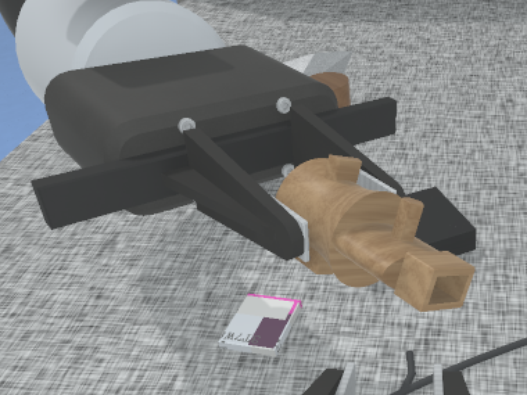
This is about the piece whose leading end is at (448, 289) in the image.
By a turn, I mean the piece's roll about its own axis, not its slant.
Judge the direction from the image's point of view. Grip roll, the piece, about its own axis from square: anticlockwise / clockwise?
Clockwise
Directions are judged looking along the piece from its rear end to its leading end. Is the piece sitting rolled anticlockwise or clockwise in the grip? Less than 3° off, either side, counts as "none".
Anticlockwise
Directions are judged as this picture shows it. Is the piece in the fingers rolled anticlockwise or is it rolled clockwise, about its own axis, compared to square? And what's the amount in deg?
Clockwise, 19°
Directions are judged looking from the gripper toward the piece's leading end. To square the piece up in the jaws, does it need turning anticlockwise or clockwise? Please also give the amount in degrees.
Clockwise, 19°
